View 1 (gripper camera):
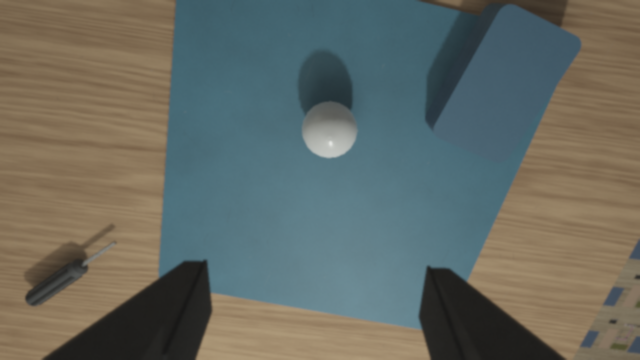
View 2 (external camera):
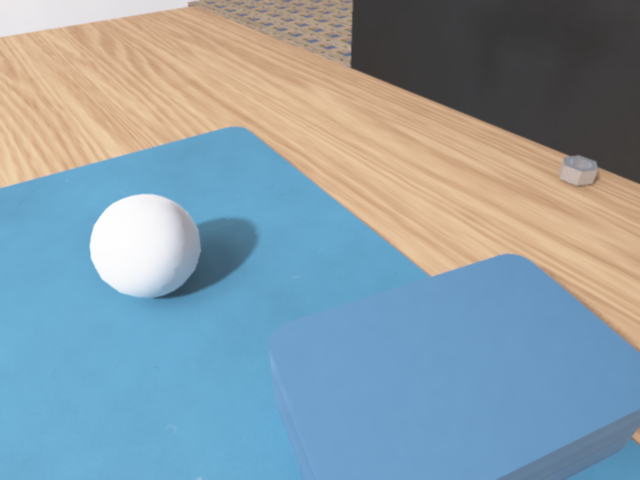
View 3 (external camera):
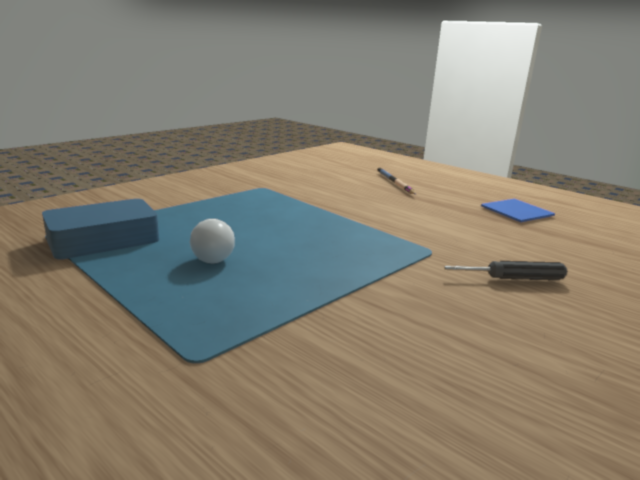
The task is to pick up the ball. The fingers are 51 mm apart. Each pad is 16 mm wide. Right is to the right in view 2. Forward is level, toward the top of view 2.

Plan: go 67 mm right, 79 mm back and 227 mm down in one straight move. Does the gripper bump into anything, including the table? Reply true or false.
true
